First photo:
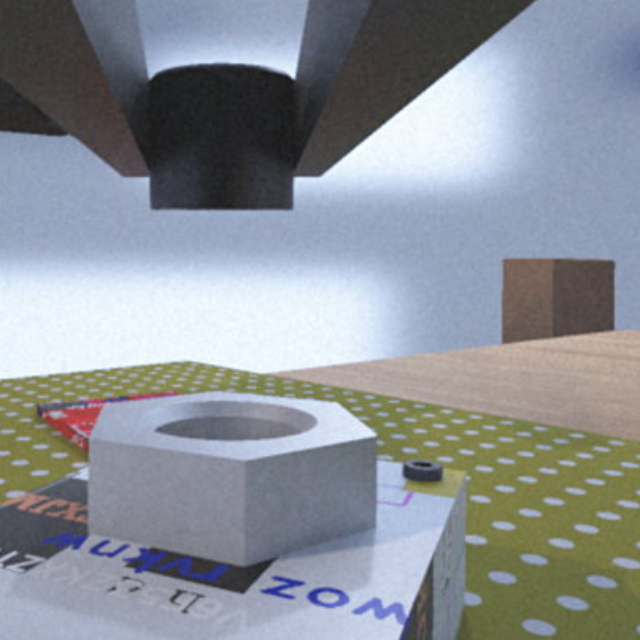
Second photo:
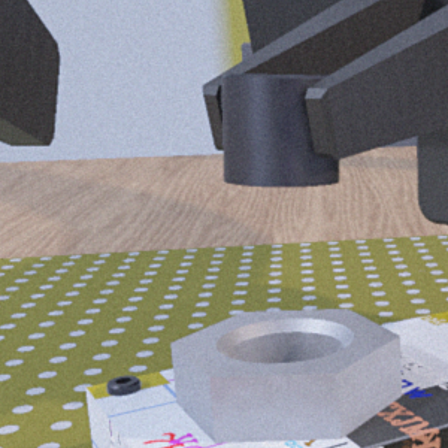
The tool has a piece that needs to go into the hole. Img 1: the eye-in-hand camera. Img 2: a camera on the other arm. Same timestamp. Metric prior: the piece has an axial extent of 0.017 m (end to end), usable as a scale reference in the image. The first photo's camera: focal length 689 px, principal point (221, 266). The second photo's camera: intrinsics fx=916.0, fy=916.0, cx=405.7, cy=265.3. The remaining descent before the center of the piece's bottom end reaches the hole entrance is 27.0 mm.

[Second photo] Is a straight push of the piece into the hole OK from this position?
Not yet. Swing the piece's rear end 3.1 degrees left and 2.5 degrees closer to the camera, pivoting on its lower end. Shift the piece 1.0 mm left. Then slide it straight in.
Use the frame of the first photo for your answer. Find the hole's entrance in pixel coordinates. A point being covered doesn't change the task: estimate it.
(228, 418)
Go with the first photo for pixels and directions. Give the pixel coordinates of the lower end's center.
(221, 210)
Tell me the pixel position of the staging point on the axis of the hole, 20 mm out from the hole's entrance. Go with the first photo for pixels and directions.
(229, 264)
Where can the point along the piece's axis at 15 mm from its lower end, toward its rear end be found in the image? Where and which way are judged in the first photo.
(221, 92)
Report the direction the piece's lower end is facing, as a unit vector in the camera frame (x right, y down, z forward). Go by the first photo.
[0.00, 1.00, 0.07]
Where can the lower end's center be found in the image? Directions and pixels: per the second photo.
(282, 181)
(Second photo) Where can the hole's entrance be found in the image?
(285, 339)
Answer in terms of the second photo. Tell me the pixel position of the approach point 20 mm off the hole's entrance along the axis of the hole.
(278, 223)
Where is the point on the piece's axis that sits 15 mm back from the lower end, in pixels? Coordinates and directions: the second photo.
(281, 86)
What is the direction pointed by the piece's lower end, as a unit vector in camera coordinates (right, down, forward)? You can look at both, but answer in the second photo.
[-0.02, 0.98, 0.20]
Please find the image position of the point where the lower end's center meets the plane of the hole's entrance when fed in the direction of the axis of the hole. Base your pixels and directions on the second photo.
(291, 339)
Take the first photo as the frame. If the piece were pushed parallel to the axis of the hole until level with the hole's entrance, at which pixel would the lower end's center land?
(219, 418)
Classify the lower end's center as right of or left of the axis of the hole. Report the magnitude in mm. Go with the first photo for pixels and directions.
left, 1.1 mm
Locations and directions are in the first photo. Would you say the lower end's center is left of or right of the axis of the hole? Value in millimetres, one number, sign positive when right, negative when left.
-1.1
